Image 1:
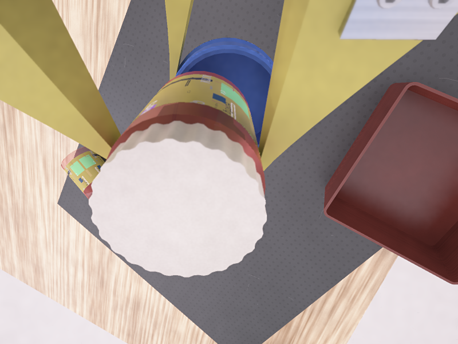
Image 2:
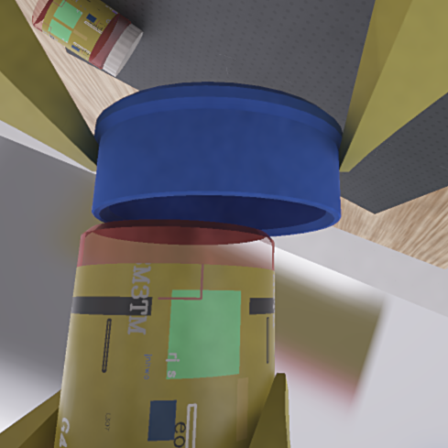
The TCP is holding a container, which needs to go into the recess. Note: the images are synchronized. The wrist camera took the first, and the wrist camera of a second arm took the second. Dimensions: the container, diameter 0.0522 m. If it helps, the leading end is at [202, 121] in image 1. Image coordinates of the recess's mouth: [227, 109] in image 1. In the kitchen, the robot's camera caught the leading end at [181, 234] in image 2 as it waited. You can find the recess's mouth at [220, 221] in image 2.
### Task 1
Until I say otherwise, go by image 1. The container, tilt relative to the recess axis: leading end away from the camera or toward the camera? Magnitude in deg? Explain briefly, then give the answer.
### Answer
If it were straight, the container would be seen about 21° from end-on
It's seen about 21° from end-on
Its rear end leans 21 - 21 = 0°
=> 0°
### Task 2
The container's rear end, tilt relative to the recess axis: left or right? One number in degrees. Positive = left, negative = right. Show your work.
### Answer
Leading end at [202, 121]
50 mm back along its center line: [191, 168]
If it were straight, that would be at [191, 168]
The difference has a component of 0.8 px left
At about 2.68 px/mm, that's 0.8 / 2.68 = 0.3 mm
Its rear end leans asin(0.3 / 50) = 0° that way
=> 0
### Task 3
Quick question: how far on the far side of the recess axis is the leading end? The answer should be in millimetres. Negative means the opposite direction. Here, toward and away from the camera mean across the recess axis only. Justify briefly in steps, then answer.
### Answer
Image 1: leading end at [202, 121], recess at [227, 109]
Image 2: leading end at [181, 234], recess at [220, 221]
Let g be the gap along the axis, d the offset away from image 1's camera, and s the offset to the right in image 1
s ≈ -13.1 mm
In image 1 it looks 5.7 mm out along the axis: 0.31 g + 0.94 d + 0.14 s = 5.7
In image 2 it looks 3.8 mm out along the axis: 0.98 g + 0.17 d - 0.05 s = 3.8
Solving: g = 1.9 mm, d = 7.4 mm
=> 7.4
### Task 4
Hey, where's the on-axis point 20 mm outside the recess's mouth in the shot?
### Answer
[228, 123]
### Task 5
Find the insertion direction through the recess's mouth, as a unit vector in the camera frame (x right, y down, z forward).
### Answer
[-0.01, -0.51, 0.86]
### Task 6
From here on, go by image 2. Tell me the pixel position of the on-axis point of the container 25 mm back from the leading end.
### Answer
[176, 328]
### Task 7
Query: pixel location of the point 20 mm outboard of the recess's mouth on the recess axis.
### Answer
[217, 301]
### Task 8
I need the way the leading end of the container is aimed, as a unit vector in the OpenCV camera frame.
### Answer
[0.01, -0.96, 0.28]
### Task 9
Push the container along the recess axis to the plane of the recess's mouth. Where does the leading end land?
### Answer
[182, 227]
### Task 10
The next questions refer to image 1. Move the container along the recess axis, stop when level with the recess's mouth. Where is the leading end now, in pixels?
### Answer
[202, 120]
